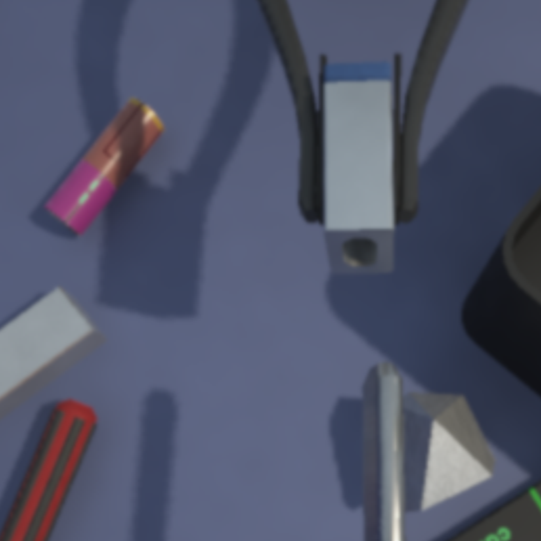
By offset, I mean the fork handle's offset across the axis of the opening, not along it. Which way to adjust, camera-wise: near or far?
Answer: Near.

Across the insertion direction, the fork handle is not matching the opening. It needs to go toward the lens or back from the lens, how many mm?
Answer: Toward the lens, 3.2 mm.

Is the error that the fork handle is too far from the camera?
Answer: Yes

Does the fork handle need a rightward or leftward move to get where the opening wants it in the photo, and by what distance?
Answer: Leftward, 4.8 mm

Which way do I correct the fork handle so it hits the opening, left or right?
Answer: left

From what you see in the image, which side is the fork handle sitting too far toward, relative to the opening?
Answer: The right
